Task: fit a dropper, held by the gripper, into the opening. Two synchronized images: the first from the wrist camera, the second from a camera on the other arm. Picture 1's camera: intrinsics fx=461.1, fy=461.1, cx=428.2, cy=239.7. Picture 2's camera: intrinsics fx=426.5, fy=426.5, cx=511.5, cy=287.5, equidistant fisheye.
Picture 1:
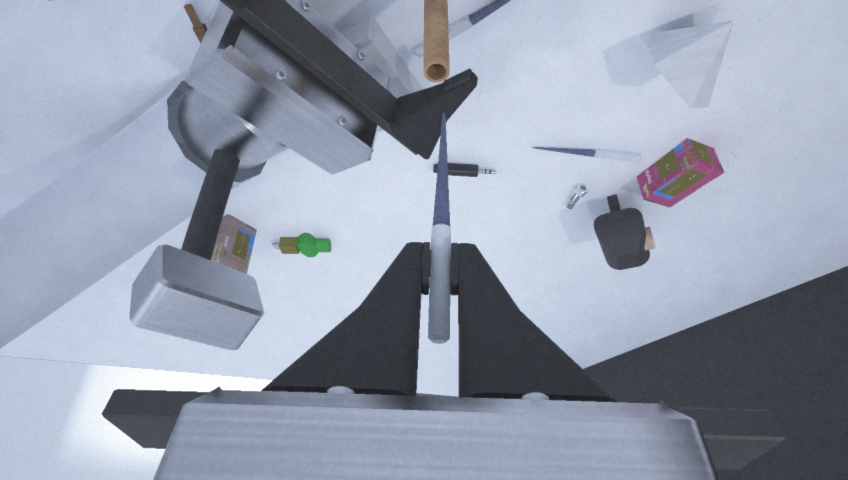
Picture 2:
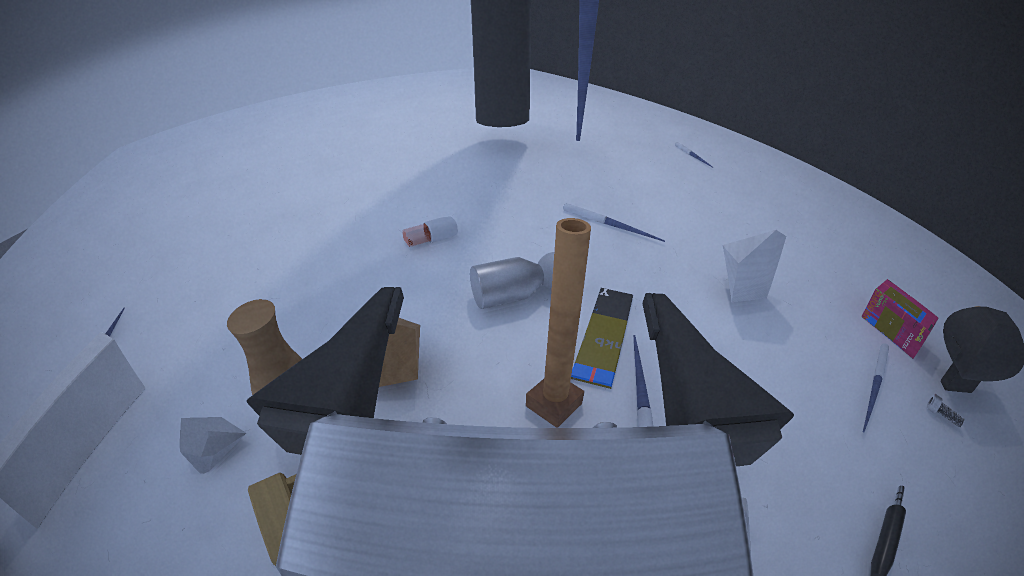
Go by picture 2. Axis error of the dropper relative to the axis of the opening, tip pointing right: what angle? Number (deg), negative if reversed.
-1.2

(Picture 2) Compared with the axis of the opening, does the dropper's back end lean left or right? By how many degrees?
1.2 degrees right
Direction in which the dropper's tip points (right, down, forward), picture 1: [0.03, -0.88, 0.47]
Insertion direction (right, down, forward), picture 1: [0.00, -0.86, 0.51]
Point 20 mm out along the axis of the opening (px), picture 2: [579, 159]
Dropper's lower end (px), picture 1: [444, 113]

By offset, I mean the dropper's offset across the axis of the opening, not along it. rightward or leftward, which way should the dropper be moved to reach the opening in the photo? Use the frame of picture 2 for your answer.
rightward

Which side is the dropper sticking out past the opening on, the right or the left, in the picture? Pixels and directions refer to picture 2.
left
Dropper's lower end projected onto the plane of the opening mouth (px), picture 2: [571, 220]
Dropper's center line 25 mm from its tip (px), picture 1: [442, 173]
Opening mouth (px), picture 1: [436, 71]
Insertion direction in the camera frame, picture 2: [-0.01, 0.81, 0.59]
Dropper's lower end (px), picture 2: [578, 140]
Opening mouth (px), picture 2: [573, 225]
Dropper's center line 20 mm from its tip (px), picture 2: [584, 67]
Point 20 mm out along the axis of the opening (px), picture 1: [436, 110]

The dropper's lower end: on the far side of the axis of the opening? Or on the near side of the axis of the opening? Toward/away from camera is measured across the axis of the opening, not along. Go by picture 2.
Far side
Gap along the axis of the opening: 24 mm

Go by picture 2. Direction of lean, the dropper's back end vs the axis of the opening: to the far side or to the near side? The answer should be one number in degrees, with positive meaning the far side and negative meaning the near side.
-2.8
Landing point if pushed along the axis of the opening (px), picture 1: [443, 66]
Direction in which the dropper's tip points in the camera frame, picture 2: [-0.02, 0.78, 0.63]

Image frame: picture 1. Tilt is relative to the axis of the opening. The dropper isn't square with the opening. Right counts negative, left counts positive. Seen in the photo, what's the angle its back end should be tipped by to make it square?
-1.8°

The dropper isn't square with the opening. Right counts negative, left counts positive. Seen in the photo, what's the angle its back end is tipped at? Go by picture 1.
1.8°

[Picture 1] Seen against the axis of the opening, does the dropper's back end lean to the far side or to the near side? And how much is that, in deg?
2.5 degrees to the far side
